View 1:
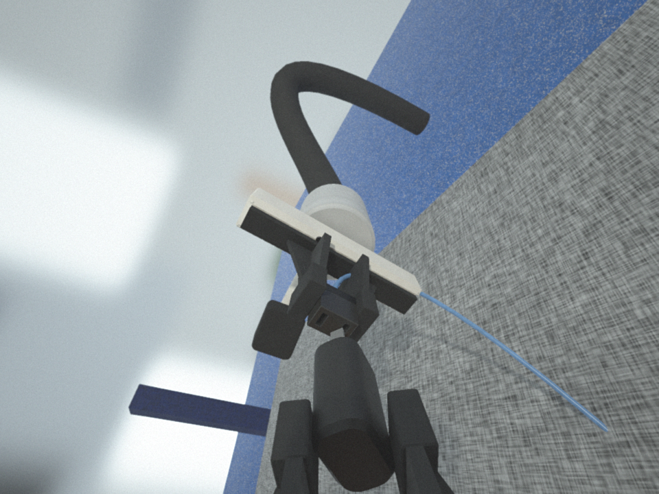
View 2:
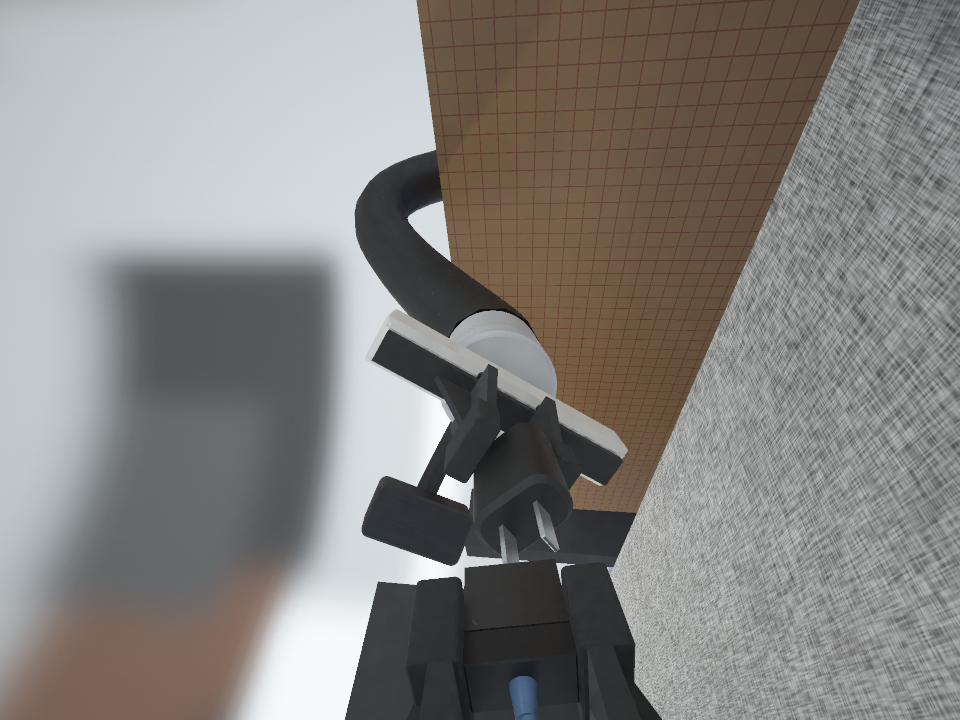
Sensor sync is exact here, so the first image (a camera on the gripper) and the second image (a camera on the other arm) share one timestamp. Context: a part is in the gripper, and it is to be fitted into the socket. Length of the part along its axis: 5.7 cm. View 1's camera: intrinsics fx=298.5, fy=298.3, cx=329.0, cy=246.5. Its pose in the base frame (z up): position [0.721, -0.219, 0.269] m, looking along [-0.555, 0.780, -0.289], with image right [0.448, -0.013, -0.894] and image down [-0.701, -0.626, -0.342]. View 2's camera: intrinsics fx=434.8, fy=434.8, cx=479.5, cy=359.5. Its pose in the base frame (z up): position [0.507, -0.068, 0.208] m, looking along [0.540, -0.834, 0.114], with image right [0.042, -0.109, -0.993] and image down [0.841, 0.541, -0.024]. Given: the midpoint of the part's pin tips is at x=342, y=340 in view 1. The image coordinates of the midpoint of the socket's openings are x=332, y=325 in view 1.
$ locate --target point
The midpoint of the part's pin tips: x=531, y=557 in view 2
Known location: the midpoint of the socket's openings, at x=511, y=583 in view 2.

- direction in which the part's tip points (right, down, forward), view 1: [-0.02, -0.34, 0.94]
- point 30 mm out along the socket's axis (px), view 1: x=332, y=373
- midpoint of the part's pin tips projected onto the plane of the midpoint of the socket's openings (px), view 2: x=535, y=580
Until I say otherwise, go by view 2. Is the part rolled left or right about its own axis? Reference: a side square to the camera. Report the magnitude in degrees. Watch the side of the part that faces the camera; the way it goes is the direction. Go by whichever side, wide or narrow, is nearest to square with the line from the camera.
left, 29°
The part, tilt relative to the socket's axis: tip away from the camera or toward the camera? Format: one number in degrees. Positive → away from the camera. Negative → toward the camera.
-5
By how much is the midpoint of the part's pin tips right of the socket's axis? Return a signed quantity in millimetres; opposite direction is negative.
6
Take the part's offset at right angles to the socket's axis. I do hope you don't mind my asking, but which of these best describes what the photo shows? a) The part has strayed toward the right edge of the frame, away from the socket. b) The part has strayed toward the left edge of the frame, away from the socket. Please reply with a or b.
a
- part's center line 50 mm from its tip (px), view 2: x=513, y=463
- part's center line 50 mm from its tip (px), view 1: x=352, y=440
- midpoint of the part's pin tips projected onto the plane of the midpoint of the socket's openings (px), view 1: x=342, y=330
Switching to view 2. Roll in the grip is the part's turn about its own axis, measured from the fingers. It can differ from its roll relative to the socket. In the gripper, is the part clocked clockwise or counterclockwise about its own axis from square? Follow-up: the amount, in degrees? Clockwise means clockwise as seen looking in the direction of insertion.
counterclockwise, 20°
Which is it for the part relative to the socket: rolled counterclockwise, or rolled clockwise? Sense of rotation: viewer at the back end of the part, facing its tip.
clockwise
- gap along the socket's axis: 8 mm
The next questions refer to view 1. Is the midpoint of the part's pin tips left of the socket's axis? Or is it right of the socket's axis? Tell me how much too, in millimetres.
right, 5 mm
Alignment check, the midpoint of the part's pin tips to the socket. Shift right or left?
left
